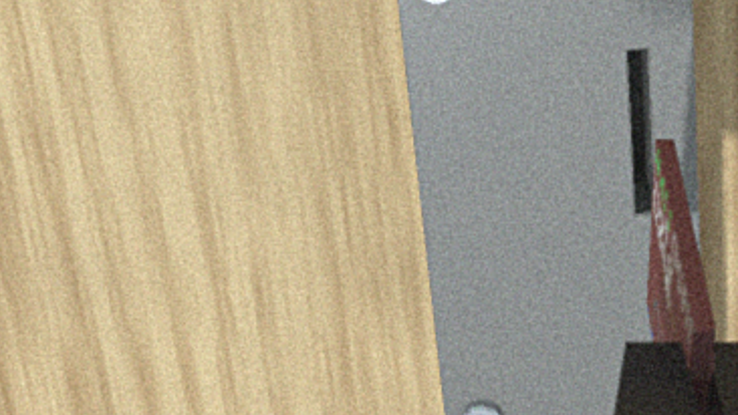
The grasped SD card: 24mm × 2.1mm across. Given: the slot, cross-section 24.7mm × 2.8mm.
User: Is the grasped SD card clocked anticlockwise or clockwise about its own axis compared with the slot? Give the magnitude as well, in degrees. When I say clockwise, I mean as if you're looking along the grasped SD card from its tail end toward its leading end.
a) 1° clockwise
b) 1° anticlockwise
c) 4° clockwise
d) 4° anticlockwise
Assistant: c
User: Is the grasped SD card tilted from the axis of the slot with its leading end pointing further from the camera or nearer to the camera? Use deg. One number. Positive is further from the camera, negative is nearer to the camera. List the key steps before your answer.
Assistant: If it were straight, the grasped SD card would be seen about 30° from end-on
It's seen about 38° from end-on
Its tail end leans 38 - 30 = 8° further from the camera, so its leading end points nearer to the camera
So: -8
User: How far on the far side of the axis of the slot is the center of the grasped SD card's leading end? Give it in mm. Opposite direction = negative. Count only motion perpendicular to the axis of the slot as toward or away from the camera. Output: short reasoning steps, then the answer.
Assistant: Leading end at [659, 222], slot at [641, 134]
Gap along the axis ≈ 21.4 mm
Pushed straight in, it lands at [642, 144]
Its miss has a component of 9.8 px further from the camera
Scale that way ≈ 6.62 px/mm
Offset = 9.8 / 6.62 = 1.5 mm
So: 1.5
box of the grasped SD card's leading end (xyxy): [646, 137, 673, 301]
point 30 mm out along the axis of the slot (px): [666, 249]
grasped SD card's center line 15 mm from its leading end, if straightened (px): [674, 292]
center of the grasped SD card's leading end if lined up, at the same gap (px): [658, 211]
